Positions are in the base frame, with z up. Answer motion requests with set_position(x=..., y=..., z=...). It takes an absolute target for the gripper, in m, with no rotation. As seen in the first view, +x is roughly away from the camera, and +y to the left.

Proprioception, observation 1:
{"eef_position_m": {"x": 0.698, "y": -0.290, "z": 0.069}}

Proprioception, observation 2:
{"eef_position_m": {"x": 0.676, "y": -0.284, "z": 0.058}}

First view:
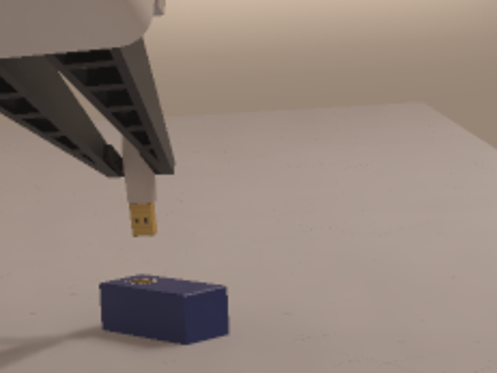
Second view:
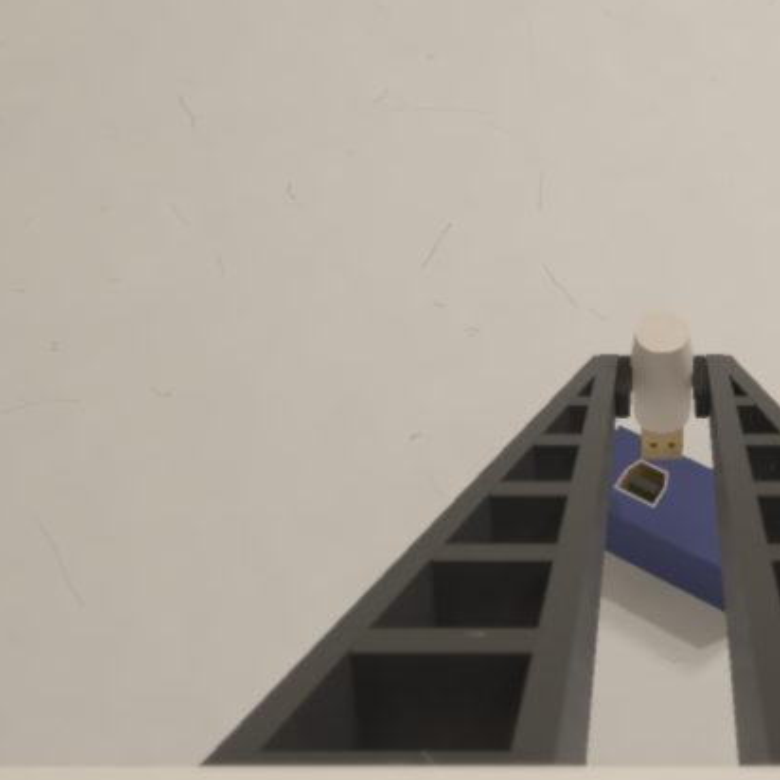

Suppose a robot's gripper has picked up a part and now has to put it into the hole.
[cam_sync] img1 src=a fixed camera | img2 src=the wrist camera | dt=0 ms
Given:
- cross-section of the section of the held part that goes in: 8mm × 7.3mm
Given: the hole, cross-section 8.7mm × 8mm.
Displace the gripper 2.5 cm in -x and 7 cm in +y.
set_position(x=0.651, y=-0.214, z=0.058)
